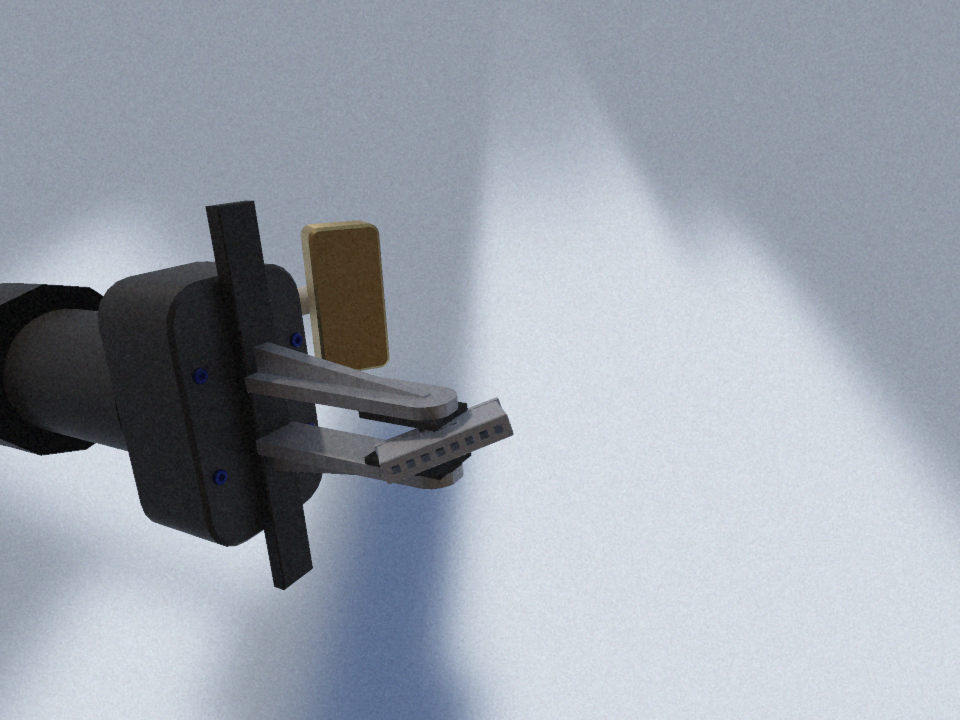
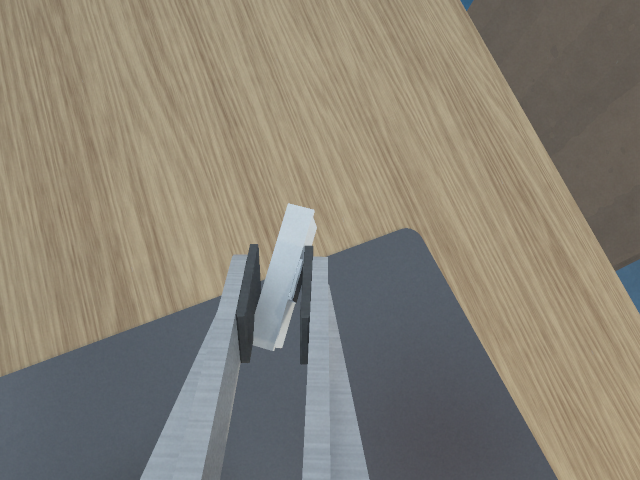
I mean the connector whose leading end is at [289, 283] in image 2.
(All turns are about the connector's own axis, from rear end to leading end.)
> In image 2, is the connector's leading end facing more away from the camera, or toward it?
away

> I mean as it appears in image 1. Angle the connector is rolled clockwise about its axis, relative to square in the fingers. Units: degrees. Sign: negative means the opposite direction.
-14

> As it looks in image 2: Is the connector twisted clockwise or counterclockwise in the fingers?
clockwise

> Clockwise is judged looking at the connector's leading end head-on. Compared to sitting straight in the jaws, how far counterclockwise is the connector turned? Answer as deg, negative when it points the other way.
14

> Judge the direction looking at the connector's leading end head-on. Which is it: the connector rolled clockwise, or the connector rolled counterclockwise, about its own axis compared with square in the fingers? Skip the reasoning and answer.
counterclockwise
